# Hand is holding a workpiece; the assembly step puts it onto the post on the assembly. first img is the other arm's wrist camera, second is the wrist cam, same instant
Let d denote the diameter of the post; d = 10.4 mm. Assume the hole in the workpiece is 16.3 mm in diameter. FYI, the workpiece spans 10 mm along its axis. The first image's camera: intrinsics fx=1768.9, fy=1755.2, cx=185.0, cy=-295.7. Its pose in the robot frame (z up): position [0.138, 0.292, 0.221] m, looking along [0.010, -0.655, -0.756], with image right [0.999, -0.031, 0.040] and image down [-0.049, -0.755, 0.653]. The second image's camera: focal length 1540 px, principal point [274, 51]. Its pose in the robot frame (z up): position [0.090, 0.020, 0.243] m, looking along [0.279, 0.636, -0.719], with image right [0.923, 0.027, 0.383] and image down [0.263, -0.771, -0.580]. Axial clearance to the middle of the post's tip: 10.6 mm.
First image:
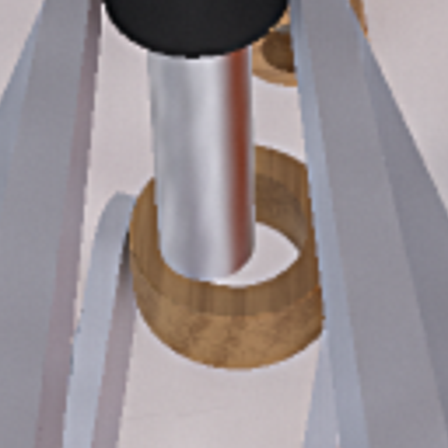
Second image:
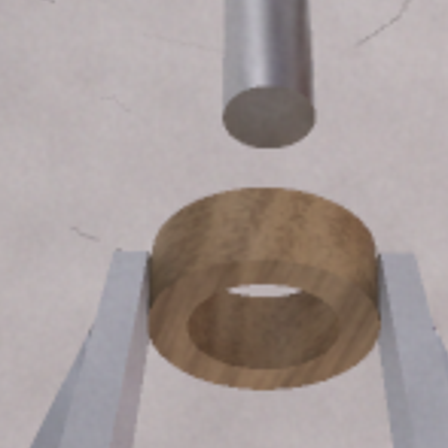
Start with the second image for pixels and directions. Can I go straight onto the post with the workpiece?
Not yet. Tilt the workpiece's tail end 2° to the near side, pivoting on its leading end. Move the workpiece 11.1 mm to the near side. Then guide it straight on.
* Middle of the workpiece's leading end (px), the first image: [236, 226]
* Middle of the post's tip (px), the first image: [207, 241]
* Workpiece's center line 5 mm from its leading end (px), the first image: [236, 252]
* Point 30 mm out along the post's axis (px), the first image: [214, 407]
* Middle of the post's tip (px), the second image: [269, 117]
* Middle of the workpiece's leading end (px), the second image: [264, 255]
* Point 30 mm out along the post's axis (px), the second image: [274, 341]
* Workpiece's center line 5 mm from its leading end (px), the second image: [264, 292]
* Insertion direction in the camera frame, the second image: [-0.02, -0.70, 0.72]
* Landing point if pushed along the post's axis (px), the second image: [263, 182]
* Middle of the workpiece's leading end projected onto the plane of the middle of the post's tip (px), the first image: [234, 164]
